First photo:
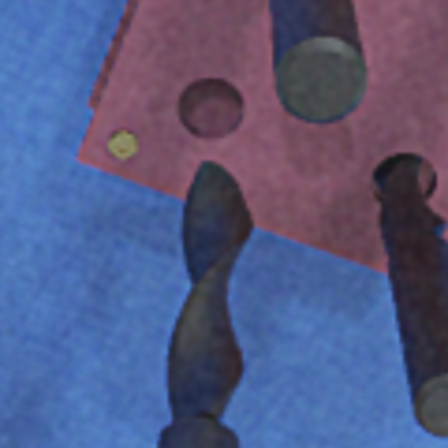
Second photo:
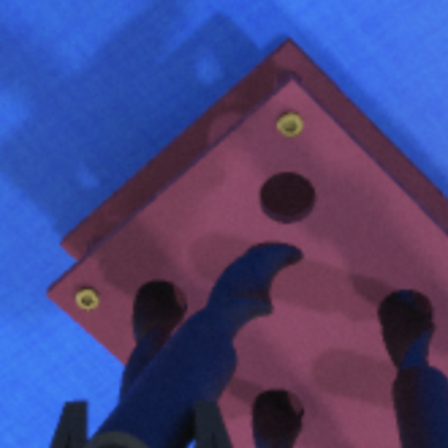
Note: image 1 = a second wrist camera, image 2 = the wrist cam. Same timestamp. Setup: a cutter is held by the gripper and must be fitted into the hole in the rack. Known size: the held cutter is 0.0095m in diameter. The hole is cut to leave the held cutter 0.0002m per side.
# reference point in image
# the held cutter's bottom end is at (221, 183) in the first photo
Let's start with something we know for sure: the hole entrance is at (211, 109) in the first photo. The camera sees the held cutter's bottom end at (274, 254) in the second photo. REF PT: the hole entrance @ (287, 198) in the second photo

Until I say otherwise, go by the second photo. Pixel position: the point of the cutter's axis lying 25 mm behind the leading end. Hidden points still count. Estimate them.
(235, 308)

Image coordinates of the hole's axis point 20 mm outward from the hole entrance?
(290, 253)

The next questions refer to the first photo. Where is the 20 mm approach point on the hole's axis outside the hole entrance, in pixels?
(209, 171)

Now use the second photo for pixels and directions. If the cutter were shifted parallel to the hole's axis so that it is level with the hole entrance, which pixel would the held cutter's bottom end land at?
(272, 201)

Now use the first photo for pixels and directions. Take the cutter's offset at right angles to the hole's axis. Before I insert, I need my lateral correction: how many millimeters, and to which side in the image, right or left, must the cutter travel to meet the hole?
1.6 mm, left

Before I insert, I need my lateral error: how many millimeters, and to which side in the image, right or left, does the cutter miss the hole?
1.6 mm, right

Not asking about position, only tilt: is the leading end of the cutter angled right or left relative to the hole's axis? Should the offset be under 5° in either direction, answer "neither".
neither

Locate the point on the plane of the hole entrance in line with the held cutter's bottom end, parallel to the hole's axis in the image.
(222, 121)

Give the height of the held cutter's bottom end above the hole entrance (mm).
19.3

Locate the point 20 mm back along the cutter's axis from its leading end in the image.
(211, 294)

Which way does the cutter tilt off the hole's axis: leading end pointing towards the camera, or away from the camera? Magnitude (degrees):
16° towards

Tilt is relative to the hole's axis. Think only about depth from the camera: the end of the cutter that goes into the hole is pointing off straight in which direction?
Toward the camera

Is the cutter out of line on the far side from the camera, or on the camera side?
On the far side from the camera, 2.0 mm.

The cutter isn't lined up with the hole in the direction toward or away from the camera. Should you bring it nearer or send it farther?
Nearer

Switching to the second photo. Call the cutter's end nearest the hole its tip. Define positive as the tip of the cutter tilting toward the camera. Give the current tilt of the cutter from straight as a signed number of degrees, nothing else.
-10

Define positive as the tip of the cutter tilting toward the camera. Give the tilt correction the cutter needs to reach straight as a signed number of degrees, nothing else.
10
